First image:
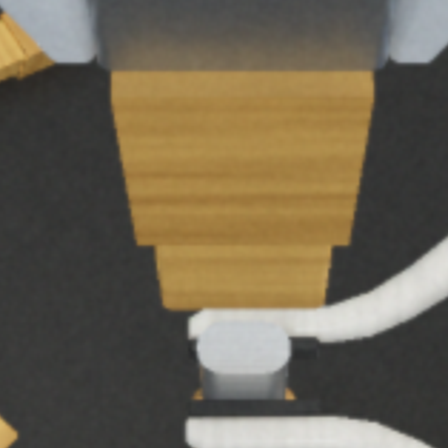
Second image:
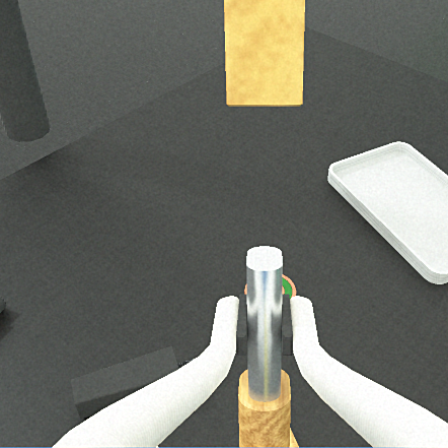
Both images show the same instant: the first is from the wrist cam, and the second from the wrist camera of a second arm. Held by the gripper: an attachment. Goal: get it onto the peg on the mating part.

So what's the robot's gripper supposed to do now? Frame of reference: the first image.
It's lined up and straight, so push it straight on.
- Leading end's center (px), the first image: (243, 256)
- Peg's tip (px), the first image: (243, 347)
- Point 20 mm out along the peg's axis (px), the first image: (243, 286)
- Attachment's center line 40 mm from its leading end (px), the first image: (242, 53)
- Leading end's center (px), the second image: (264, 98)
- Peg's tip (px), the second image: (264, 258)
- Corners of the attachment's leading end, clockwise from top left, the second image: (231, 91), (297, 91), (302, 106), (226, 106)
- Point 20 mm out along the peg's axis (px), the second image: (264, 148)
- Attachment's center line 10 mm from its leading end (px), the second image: (264, 32)
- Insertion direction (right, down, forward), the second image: [0.00, 0.92, 0.40]
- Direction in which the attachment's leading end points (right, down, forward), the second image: [0.00, 0.92, 0.40]
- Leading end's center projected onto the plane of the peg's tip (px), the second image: (264, 258)
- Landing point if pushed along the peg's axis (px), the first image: (243, 347)
